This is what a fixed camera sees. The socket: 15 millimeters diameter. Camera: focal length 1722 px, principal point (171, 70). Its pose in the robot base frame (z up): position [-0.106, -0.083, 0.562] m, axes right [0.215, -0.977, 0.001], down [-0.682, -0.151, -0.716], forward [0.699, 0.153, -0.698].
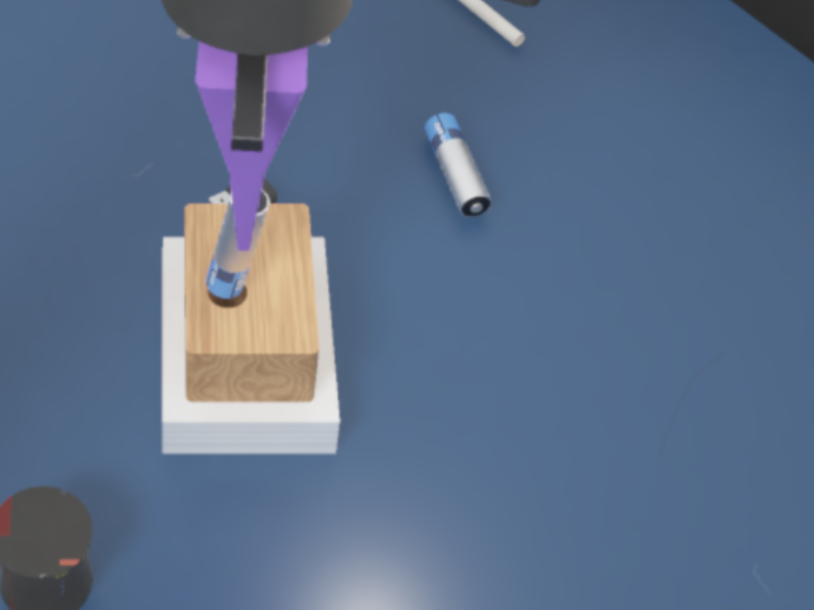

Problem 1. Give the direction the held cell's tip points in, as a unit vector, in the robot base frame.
[0.00, 0.16, -0.99]
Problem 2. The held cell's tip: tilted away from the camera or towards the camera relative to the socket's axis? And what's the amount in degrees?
away, 2°
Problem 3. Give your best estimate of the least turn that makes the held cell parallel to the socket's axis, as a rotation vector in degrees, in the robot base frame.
[-9, 0, 0]
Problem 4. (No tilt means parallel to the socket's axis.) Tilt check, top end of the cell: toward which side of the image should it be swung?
Left
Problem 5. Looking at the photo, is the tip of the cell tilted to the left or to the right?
To the left.
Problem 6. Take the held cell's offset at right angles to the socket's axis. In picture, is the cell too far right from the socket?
No
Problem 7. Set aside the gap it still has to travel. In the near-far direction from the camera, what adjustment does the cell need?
Move it nearer the camera.
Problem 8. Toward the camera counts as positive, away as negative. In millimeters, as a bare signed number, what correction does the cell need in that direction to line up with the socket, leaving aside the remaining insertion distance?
2.4
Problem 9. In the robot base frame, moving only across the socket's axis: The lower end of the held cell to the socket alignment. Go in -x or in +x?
-x
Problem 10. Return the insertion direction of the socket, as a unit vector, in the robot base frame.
[0.00, 0.00, -1.00]
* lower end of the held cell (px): (224, 283)
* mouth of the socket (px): (227, 292)
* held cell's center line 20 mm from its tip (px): (234, 250)
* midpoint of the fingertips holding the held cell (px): (245, 220)
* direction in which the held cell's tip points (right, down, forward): [-0.16, 0.68, 0.71]
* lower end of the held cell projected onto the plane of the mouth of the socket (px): (224, 287)
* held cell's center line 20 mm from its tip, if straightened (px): (225, 248)
